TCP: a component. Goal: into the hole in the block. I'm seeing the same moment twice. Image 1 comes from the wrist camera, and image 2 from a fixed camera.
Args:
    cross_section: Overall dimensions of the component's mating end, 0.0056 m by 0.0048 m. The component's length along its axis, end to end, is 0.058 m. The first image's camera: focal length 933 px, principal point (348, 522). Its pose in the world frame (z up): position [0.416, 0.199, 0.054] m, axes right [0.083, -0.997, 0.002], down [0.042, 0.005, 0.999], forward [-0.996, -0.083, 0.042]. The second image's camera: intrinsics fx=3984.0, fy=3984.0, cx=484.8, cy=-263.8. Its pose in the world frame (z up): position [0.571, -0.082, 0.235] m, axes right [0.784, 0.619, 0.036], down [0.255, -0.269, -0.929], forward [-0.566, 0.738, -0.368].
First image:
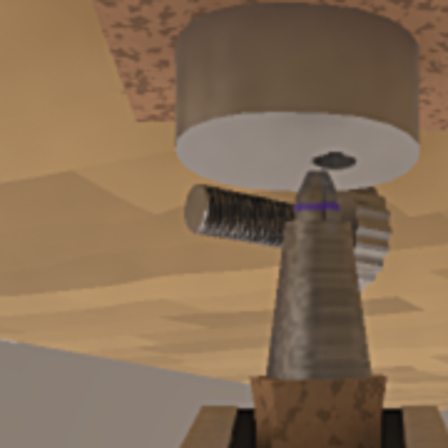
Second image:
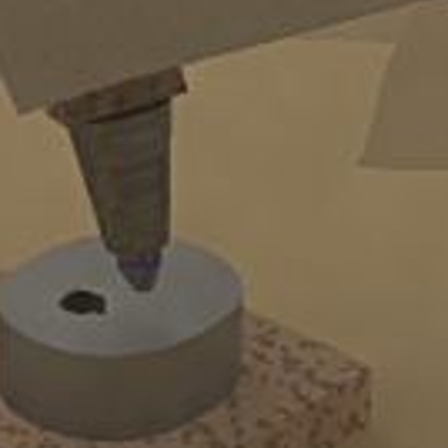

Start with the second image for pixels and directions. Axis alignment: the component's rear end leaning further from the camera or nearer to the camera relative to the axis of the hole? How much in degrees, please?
further, 6°
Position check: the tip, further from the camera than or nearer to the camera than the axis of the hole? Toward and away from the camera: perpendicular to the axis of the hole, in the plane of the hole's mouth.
nearer
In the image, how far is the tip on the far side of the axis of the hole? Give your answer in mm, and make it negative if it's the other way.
-3.1
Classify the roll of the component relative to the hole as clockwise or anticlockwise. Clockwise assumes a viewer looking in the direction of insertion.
clockwise
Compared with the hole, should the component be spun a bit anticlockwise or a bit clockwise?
anticlockwise
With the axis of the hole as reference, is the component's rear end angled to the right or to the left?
left
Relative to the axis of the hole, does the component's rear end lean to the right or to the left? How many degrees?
left, 8°
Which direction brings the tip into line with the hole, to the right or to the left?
left
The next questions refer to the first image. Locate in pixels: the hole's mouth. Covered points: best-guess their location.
(334, 162)
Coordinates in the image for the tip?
(317, 171)
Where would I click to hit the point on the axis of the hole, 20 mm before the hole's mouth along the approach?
(334, 341)
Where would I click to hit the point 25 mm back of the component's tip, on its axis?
(319, 409)
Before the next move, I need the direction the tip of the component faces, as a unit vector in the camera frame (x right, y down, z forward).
[0.00, -0.98, -0.22]
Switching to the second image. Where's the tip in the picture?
(143, 287)
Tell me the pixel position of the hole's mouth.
(82, 301)
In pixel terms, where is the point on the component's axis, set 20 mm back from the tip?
(118, 113)
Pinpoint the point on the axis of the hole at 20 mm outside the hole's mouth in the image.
(82, 135)
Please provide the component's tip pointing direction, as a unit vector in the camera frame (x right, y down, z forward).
[0.11, 0.96, 0.27]
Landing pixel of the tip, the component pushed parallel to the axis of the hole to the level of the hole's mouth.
(143, 315)
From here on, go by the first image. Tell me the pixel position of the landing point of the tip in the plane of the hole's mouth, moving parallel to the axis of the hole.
(317, 139)
